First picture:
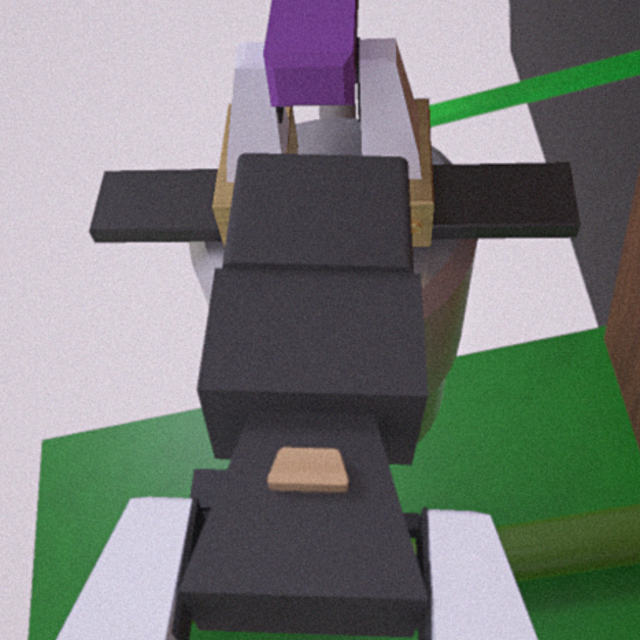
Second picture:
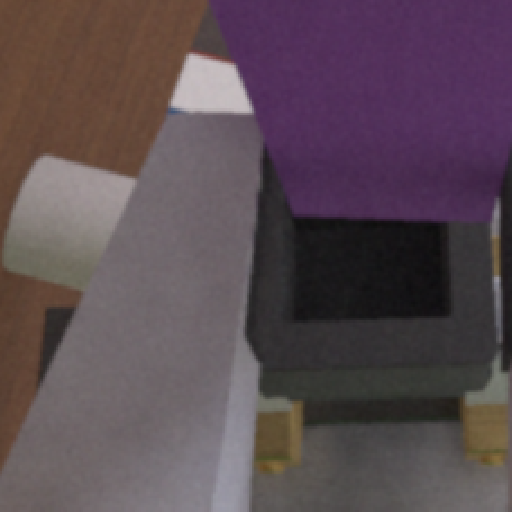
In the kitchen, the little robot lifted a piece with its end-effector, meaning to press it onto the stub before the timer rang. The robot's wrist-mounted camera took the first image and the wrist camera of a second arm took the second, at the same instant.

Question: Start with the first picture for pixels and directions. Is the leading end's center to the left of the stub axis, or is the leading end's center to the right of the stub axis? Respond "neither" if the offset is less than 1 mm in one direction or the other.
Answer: right
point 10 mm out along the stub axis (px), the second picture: [398, 180]
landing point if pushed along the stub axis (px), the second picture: [352, 188]
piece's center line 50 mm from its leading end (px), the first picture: [311, 460]
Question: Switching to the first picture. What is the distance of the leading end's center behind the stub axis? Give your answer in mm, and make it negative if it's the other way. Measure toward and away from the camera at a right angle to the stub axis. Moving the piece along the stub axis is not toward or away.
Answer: +2.8
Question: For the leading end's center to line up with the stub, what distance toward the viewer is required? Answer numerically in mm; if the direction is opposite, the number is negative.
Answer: +2.8
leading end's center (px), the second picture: [365, 253]
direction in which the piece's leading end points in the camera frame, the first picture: [0.03, -0.82, 0.58]
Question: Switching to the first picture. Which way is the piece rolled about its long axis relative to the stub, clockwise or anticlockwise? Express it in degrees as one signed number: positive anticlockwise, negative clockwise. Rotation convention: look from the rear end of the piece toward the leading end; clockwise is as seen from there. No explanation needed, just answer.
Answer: -4
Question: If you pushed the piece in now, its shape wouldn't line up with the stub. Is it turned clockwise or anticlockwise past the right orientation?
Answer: It's turned clockwise past it.
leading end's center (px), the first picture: [322, 204]
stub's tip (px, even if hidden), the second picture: [396, 153]
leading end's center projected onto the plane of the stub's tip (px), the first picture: [330, 99]
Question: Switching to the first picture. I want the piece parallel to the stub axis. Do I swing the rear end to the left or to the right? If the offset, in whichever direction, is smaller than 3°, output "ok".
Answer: ok
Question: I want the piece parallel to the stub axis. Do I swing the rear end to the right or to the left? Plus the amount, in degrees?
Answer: left, 1°
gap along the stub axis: 29.7 mm
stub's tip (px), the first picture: [309, 86]
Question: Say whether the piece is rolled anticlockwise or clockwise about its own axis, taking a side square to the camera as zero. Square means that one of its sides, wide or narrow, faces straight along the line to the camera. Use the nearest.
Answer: anticlockwise
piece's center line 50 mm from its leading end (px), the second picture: [373, 320]
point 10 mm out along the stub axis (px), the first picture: [306, 118]
